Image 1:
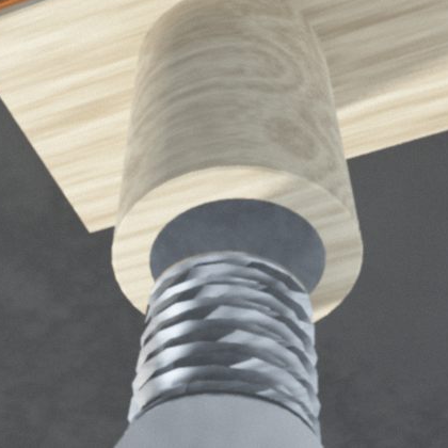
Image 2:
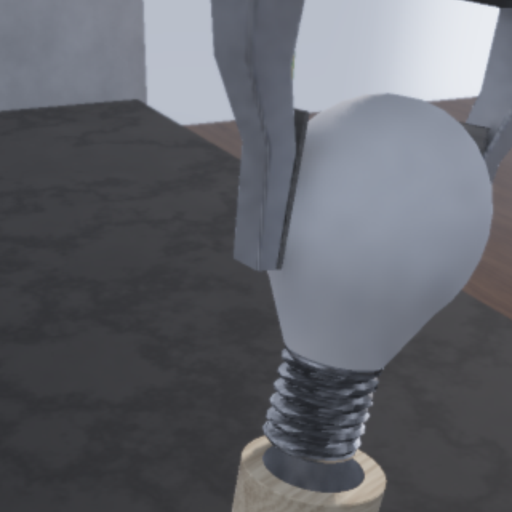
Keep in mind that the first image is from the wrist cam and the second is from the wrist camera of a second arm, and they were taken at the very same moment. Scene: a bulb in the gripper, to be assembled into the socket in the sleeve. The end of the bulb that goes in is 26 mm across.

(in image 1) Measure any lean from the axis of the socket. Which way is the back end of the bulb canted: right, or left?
It's canted left.
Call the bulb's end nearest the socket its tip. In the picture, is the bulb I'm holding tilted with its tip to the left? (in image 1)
No
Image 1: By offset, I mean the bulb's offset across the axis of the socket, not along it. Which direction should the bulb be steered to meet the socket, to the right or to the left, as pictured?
It should be steered to the right.
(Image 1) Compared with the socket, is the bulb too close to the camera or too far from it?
Too far
